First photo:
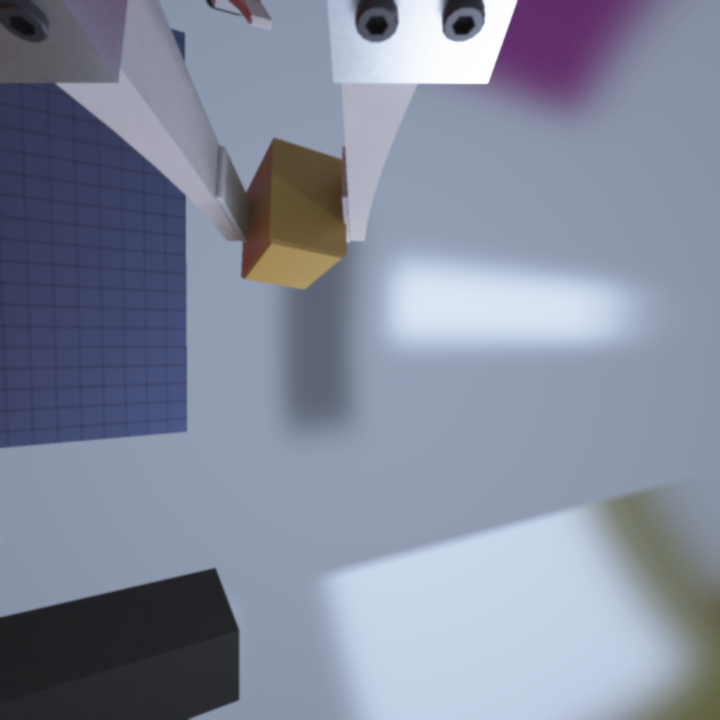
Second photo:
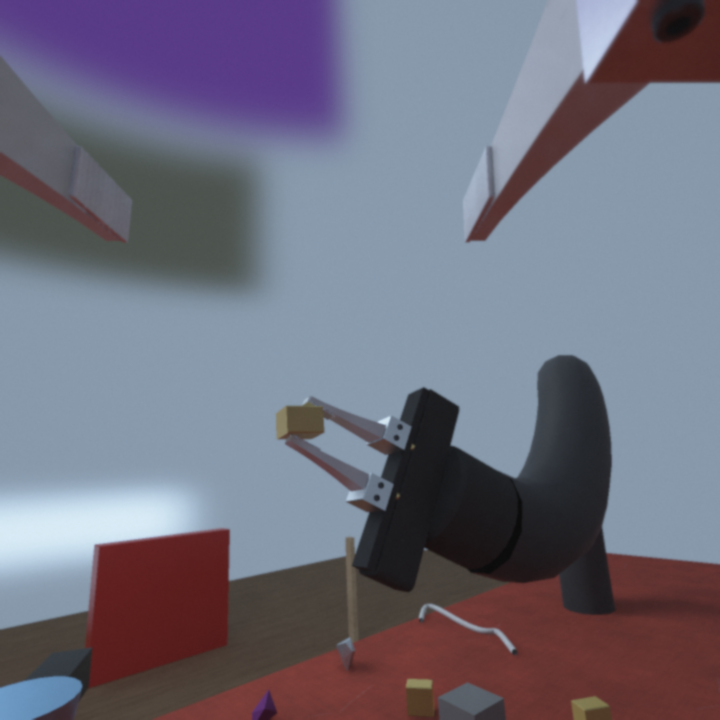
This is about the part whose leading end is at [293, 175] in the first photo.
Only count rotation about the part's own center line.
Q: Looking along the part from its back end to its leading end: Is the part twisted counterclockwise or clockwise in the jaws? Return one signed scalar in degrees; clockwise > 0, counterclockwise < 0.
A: 28
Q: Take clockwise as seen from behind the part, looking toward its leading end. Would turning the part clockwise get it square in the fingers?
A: no
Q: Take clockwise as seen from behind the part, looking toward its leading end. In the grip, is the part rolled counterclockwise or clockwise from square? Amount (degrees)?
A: 28 degrees clockwise
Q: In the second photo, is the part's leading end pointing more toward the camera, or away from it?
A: toward
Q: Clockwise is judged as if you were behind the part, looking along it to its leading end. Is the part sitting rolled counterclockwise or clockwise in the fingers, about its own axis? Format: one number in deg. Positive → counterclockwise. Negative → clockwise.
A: -28
